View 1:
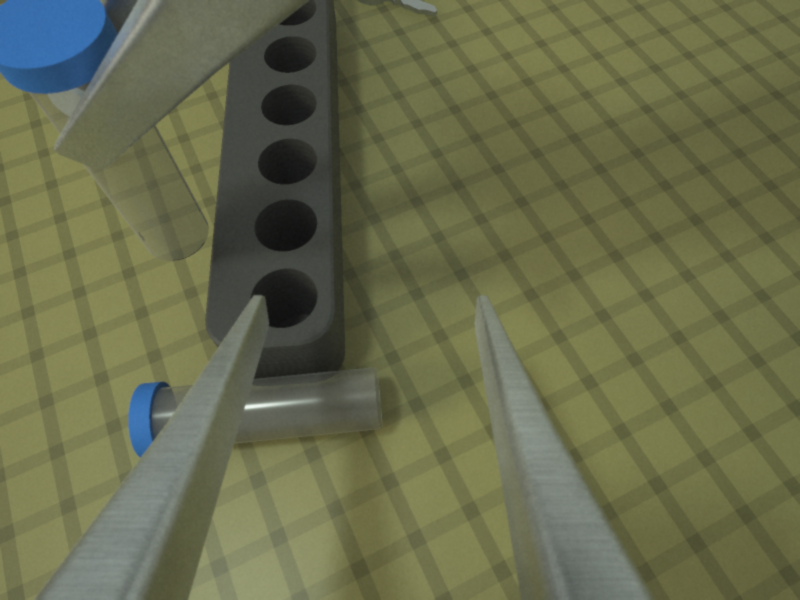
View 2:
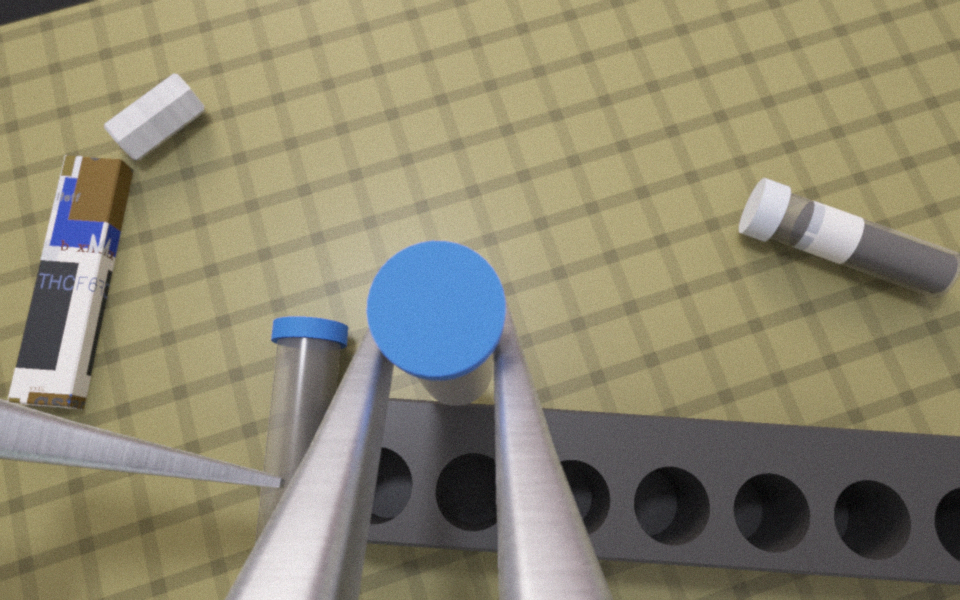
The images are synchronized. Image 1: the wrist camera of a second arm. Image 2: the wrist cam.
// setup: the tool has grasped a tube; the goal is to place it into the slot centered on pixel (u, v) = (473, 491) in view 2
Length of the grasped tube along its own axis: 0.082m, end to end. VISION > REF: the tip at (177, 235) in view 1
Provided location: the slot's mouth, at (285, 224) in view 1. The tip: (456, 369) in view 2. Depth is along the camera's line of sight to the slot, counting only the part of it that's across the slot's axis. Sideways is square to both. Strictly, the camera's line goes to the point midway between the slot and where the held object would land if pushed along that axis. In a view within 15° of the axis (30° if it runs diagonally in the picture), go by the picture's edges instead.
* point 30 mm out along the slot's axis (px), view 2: (472, 494)
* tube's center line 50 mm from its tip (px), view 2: (446, 338)
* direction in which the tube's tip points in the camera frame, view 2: [0.01, 0.24, 0.97]
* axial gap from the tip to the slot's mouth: 9 mm
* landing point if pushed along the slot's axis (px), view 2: (457, 373)
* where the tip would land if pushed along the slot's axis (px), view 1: (186, 248)
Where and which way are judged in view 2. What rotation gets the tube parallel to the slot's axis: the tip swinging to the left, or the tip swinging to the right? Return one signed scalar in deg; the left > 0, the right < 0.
1
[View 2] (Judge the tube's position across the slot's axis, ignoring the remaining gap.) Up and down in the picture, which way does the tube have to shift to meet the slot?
Down
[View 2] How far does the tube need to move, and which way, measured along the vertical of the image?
35 mm toward the bottom
